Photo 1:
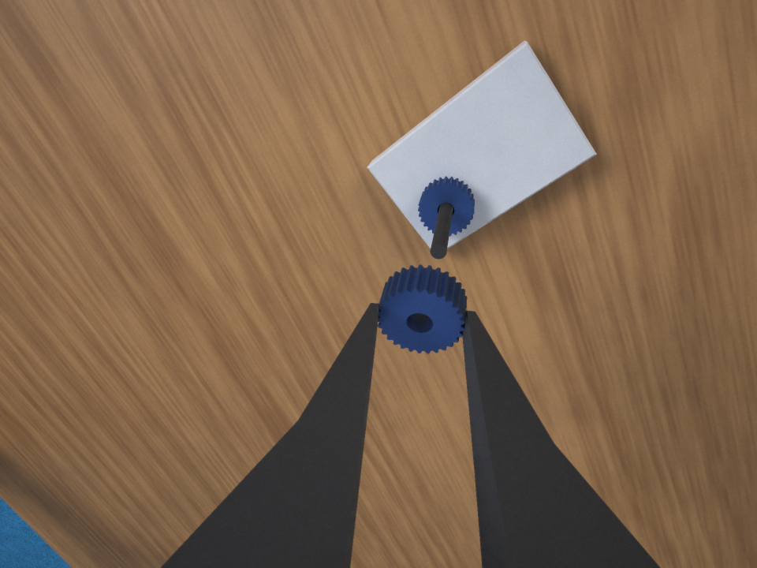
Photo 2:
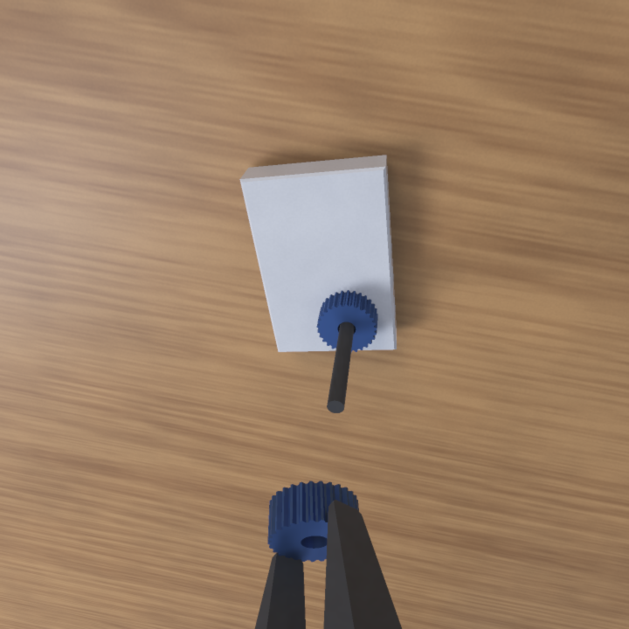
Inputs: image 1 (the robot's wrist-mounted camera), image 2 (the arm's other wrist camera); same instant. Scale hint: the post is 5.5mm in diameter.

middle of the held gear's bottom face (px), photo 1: [424, 298]
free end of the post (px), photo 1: [438, 251]
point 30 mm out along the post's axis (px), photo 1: [430, 295]
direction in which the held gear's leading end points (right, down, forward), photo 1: [0.20, -0.63, 0.75]
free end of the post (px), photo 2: [335, 407]
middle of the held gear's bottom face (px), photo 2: [313, 504]
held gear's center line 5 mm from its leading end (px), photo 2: [314, 523]
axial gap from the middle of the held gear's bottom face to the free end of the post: 35 mm
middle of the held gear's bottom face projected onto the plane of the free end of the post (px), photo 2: [329, 407]
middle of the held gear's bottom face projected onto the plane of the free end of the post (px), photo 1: [434, 247]

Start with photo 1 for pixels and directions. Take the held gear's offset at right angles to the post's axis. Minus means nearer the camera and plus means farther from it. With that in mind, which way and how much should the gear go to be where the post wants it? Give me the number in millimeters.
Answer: +1 mm

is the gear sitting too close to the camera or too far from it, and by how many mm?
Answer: too close to the camera, 1 mm

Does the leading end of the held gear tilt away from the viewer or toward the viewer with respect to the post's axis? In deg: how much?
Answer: toward, 12°

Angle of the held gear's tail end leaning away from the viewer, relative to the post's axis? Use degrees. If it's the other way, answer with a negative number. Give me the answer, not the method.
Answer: +12

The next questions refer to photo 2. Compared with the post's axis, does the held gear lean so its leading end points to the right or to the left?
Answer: left
